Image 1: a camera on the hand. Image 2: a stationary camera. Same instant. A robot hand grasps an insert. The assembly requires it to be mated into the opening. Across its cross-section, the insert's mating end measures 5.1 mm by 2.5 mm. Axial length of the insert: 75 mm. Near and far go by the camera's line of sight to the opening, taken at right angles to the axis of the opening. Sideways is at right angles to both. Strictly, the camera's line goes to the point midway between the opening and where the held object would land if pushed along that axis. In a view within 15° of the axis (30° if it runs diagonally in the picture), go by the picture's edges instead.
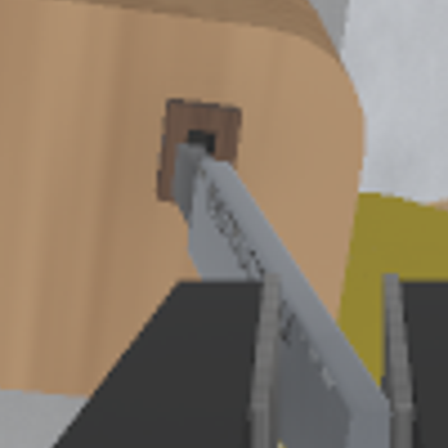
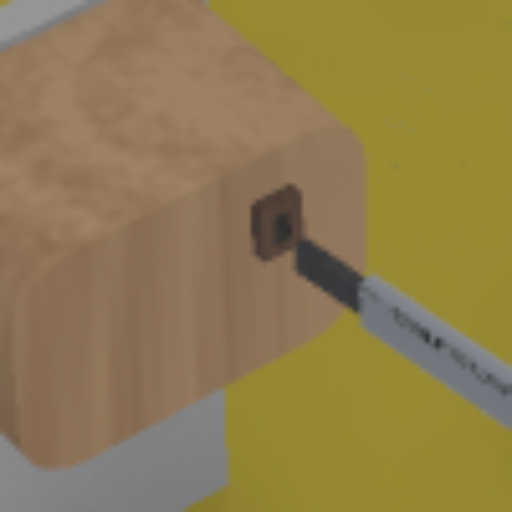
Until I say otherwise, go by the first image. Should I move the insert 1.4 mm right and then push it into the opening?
No. Swing the insert's back end 7° left, pivoting on its leading end. Then make that move, and slide it straight in.

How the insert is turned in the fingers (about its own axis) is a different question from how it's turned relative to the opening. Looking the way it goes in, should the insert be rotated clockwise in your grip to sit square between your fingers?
No

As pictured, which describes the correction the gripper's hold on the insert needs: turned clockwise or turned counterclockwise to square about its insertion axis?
It needs to be turned counterclockwise.

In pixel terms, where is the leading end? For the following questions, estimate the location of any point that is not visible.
(186, 169)

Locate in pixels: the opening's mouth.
(198, 157)

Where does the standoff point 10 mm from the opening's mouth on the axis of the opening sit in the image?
(202, 183)

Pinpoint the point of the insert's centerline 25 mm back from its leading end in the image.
(228, 242)

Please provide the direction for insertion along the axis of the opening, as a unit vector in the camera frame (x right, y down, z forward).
[-0.10, -0.37, 0.92]

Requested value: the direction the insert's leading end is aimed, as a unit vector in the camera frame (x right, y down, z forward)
[-0.22, -0.36, 0.91]

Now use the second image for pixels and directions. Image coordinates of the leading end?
(299, 253)

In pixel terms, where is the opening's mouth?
(282, 227)

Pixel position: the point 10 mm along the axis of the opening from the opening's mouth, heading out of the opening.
(323, 264)

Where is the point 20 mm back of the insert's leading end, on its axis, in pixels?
(395, 319)

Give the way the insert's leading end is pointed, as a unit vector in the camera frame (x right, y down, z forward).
[-0.66, -0.41, 0.63]

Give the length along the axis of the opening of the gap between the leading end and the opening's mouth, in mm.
6.2

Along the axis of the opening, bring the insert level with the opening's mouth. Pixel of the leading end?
(274, 230)

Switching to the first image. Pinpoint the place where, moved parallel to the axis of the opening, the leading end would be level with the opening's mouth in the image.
(185, 153)
